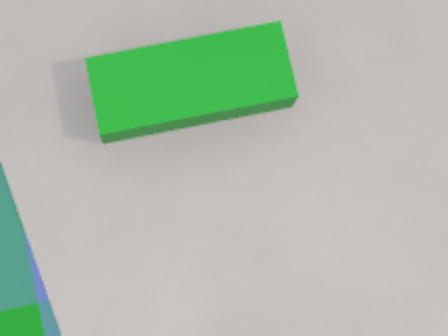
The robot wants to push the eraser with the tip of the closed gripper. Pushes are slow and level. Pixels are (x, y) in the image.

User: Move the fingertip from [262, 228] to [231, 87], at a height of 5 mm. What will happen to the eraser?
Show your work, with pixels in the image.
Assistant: In the image, it goes mostly up.
The center of mass is at [190, 83].
The push's line passes right of the center of mass.
Pushing up, right of the center of mass, turns it counterclockwise.
Answer: It slides, and turns counterclockwise by about 20° (seen from above).
